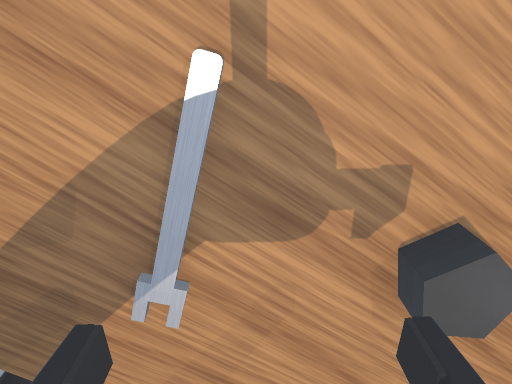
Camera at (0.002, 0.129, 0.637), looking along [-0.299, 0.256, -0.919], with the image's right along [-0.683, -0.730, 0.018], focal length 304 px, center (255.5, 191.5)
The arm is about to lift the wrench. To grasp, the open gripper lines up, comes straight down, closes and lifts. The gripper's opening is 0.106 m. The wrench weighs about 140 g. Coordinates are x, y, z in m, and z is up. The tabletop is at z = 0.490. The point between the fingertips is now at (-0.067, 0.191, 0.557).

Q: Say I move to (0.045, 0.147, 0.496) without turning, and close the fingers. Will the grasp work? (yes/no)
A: no
